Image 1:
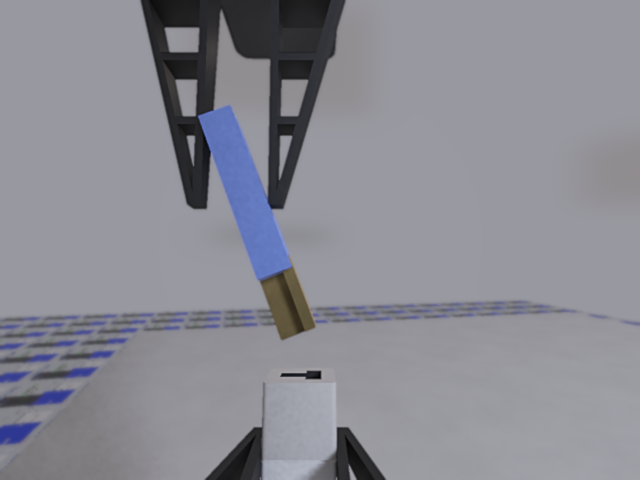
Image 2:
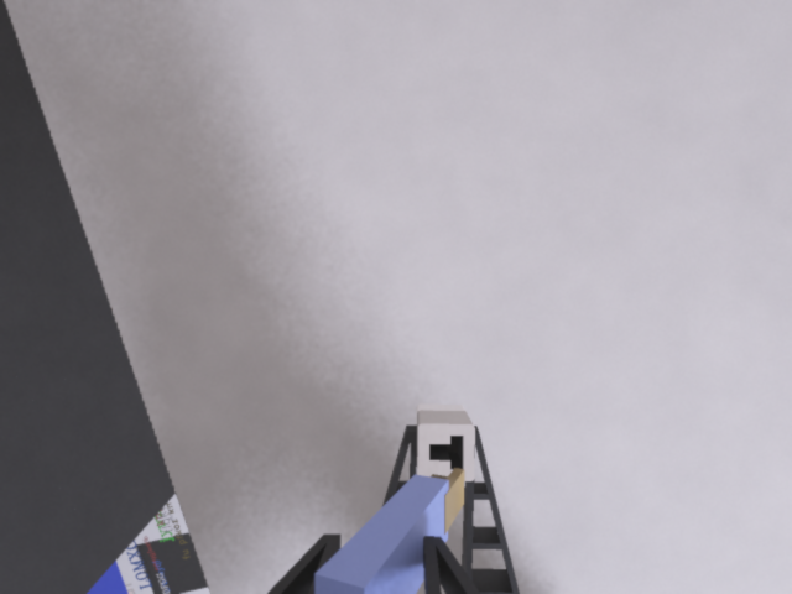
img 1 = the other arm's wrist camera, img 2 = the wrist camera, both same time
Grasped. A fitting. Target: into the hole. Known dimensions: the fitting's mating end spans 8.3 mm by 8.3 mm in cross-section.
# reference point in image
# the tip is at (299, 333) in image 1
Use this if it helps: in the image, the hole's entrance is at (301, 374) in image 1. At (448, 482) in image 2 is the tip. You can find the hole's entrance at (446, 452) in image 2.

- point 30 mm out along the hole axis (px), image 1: (302, 247)
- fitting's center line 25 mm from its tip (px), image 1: (261, 231)
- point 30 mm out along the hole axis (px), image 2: (459, 502)
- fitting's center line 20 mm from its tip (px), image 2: (422, 517)
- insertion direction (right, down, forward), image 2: [0.03, 0.01, 1.00]
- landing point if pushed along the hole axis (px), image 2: (445, 468)
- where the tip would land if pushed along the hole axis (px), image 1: (298, 379)
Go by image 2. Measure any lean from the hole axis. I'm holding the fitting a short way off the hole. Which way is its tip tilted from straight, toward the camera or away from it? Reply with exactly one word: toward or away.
away
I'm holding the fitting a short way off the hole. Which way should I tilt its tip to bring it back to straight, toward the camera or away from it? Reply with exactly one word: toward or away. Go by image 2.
toward
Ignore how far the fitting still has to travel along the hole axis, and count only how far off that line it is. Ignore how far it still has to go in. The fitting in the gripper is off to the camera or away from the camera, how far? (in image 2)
Away from the camera, 4.1 mm.
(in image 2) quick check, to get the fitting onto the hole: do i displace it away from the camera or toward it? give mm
toward the camera, 4.1 mm
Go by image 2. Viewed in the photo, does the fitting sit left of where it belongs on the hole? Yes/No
Yes
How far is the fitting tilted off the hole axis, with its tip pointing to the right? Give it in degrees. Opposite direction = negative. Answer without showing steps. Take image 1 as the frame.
21
